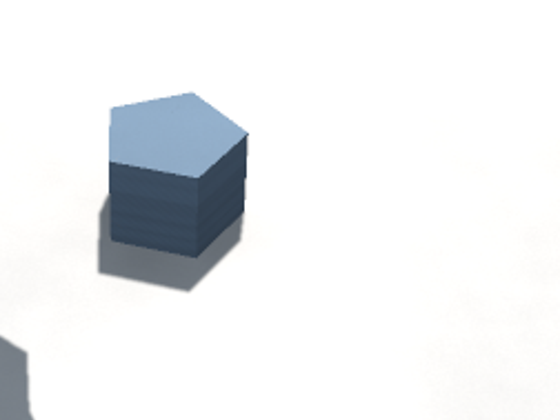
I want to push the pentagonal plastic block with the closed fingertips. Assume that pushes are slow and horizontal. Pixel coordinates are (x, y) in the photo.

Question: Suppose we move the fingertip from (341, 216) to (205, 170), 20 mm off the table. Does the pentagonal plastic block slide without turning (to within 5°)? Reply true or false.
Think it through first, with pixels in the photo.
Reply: In the photo, it goes mostly left.
The center of mass is at (171, 173). Projected to the push's height, it's at (171, 158).
The push's line passes through the center of mass.
Pushing left, through the center of mass, slides it with almost no turn.
Answer: true
